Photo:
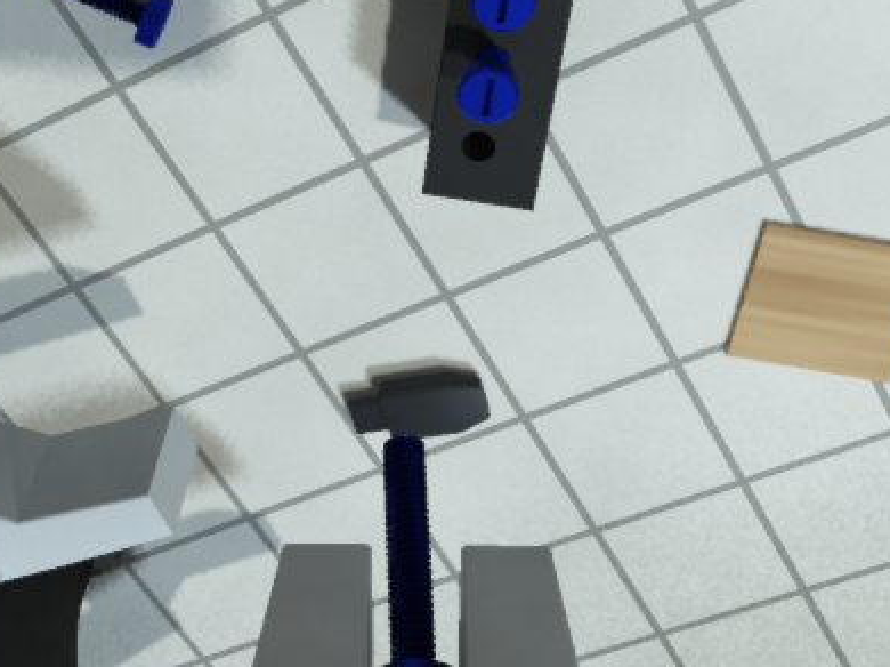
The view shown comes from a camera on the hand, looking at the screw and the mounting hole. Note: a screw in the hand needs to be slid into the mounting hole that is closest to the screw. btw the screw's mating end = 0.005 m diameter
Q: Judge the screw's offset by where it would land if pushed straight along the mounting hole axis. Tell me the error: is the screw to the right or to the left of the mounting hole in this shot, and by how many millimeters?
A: To the left, 4.4 millimeters
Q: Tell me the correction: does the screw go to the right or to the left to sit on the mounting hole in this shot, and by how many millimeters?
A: To the right, 4.4 millimeters
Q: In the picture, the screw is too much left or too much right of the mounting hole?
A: Too much left
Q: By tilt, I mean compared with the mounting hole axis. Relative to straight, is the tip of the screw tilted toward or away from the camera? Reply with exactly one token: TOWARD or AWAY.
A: TOWARD
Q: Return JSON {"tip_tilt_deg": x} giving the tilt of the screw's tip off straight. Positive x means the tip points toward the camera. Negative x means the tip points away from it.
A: {"tip_tilt_deg": 17}
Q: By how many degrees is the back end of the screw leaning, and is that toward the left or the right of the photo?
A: 9°, toward the right.
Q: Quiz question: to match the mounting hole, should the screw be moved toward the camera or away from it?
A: Away from it
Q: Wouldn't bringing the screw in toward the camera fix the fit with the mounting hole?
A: No
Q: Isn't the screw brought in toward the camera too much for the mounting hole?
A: Yes
